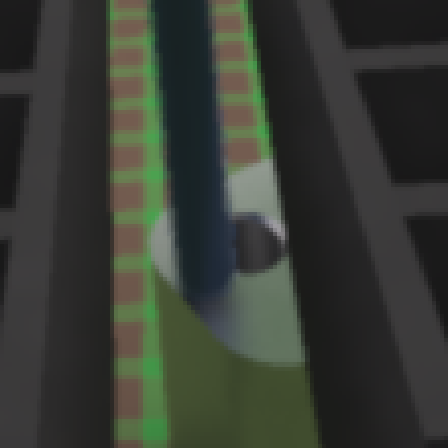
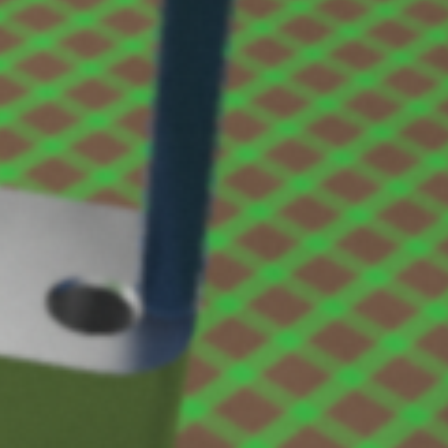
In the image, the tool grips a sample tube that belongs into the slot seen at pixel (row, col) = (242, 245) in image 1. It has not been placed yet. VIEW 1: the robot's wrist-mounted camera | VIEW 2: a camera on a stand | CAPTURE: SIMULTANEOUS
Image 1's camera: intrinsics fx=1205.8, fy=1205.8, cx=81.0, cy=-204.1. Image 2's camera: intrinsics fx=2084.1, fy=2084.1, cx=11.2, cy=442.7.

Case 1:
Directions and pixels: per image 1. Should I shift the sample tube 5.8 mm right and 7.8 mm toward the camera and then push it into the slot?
No. That move goes the wrong way. Tilt the sample tube's back end 7° toward the camera, pivoting on its bottom. Shift the sample tube 5.8 mm right and 7.8 mm away from the camera. Then slide it straight in.
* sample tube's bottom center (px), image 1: (206, 281)
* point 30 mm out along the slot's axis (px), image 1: (235, 66)
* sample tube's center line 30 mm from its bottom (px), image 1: (187, 86)
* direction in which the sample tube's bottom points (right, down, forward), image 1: [0.11, 0.96, 0.27]
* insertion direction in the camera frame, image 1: [0.10, 0.92, 0.38]
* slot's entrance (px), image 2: (93, 305)
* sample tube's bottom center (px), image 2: (168, 297)
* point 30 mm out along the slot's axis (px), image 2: (120, 102)
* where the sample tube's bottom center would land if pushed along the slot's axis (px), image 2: (167, 301)
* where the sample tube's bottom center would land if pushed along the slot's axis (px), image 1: (206, 285)
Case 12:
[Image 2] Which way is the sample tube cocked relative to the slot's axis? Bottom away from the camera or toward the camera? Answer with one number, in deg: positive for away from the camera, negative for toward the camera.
6
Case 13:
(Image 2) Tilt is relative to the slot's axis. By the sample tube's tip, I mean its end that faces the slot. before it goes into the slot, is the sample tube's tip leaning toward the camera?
no
